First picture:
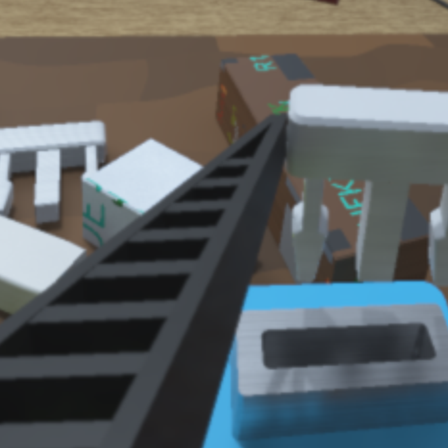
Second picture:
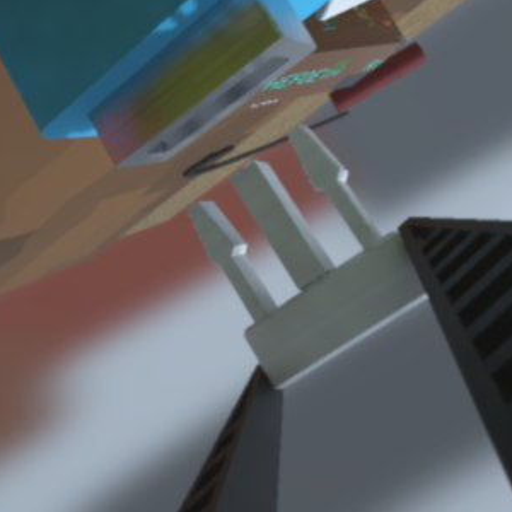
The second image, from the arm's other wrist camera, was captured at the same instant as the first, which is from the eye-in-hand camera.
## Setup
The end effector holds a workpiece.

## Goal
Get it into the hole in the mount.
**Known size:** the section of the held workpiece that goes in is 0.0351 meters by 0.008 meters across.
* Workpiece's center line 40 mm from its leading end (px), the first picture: (397, 117)
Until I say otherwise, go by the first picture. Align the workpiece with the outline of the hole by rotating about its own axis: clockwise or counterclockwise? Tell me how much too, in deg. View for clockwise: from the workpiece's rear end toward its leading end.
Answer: Counterclockwise, 9°
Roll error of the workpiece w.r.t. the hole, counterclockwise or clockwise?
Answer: Clockwise
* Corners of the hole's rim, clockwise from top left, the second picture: (143, 154), (273, 55), (291, 58), (168, 151)
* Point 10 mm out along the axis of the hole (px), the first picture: (357, 309)
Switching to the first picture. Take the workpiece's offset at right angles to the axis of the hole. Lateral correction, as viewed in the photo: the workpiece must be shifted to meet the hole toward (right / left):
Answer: Left
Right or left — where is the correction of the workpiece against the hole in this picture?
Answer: Left
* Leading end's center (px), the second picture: (247, 169)
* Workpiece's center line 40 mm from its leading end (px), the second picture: (349, 328)
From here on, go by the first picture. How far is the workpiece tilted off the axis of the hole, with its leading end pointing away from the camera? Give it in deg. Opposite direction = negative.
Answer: 7
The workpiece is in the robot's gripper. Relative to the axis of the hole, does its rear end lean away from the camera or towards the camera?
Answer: Towards
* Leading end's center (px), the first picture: (373, 266)
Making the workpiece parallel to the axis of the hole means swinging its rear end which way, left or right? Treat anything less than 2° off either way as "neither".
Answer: Right
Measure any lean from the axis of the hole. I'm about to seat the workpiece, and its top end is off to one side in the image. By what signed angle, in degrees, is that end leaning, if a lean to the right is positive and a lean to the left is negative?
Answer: -3°
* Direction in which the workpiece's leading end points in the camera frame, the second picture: [-0.54, -0.82, 0.20]
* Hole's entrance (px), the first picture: (349, 344)
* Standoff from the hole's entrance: 12.9 mm
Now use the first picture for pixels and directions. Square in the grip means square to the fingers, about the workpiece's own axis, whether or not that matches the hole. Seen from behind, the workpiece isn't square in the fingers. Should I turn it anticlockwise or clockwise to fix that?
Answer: clockwise
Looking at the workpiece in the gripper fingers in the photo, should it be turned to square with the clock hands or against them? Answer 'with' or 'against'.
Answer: with
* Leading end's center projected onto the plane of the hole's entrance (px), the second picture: (218, 119)
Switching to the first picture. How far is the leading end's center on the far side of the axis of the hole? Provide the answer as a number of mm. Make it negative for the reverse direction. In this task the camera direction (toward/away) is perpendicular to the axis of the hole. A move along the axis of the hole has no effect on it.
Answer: 8.9
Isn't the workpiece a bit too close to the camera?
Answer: No
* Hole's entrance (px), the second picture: (215, 108)
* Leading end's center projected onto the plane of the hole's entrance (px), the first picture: (362, 311)
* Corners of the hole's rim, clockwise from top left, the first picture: (260, 330), (425, 322), (438, 359), (263, 369)
